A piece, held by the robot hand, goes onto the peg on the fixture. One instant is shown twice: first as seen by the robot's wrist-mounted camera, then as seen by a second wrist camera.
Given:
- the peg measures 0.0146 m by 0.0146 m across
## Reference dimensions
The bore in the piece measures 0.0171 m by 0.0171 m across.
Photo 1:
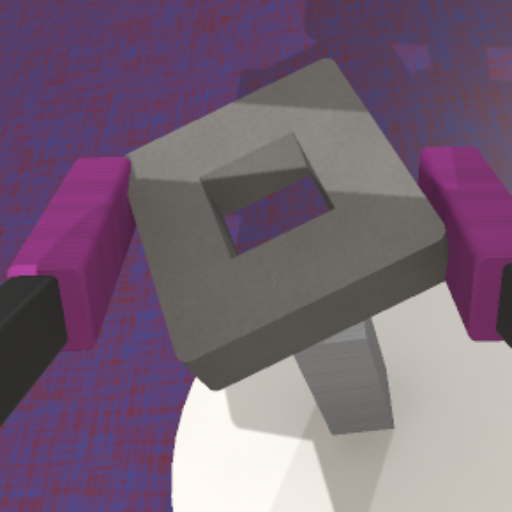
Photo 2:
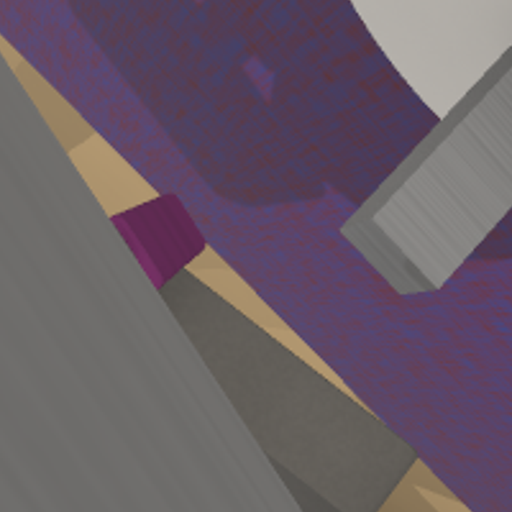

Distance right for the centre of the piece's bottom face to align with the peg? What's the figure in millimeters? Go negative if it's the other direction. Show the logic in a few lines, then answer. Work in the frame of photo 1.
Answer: Leading end at (284,232), peg at (324,309)
Gap along the axis ≈ 26.3 mm
Pushed straight on, it lands at (315,310)
Its miss has a component of 9.3 px left
Scale that way ≈ 5.12 px/mm
Offset = 9.3 / 5.12 = 1.8 mm
Answer: 1.8

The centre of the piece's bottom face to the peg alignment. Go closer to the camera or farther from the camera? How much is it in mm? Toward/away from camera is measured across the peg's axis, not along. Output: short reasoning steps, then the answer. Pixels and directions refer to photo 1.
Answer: Photo 1: leading end at (284,232), peg at (324,309)
Photo 2: leading end at (281,392), peg at (386,258)
Let g be the gap along the axis, d the offset away from photo 1's camera, and s the offset to the right in photo 1
s ≈ -1.8 mm
In photo 1 it looks 14.3 mm out along the axis: 0.53 g + 0.85 d + 0.01 s = 14.3
In photo 2 it looks 25.1 mm out along the axis: 0.95 g + 0.32 d + 0.01 s = 25.1
Solving: g = 26.3 mm, d = 0.5 mm
Answer: closer, 0.5 mm

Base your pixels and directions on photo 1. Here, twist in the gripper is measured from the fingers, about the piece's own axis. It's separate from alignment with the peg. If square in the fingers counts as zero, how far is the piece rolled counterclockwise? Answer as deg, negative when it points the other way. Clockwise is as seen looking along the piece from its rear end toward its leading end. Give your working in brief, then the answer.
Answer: Across its leading end, its midline runs from (174,285) to (394,178)
Square in the fingers, that would run from (170,250) to (407,212)
So it's rolled about 20° counterclockwise
Answer: 20

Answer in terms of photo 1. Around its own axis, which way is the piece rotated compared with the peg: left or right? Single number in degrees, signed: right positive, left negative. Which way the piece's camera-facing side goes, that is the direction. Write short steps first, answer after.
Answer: Across its leading end, its midline runs from (174,285) to (394,178)
Matched to the peg, that would run from (170,253) to (406,210)
So it's rolled about 18° right
Answer: 18

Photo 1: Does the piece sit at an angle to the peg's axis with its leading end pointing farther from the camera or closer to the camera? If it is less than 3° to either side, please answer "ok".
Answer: farther

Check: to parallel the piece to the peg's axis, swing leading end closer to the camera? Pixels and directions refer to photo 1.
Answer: yes
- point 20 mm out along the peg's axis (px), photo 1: (303,251)
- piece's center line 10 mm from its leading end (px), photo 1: (268,200)
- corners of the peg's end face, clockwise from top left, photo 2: (338,229), (371,218), (438,289), (400,294)
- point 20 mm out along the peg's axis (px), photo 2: (300,353)
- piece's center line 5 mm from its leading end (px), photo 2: (260,418)
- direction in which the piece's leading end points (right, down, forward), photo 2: [0.61, -0.75, 0.27]
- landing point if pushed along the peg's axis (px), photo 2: (394,267)

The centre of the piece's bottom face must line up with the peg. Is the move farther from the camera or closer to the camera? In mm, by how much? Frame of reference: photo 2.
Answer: closer, 0.5 mm
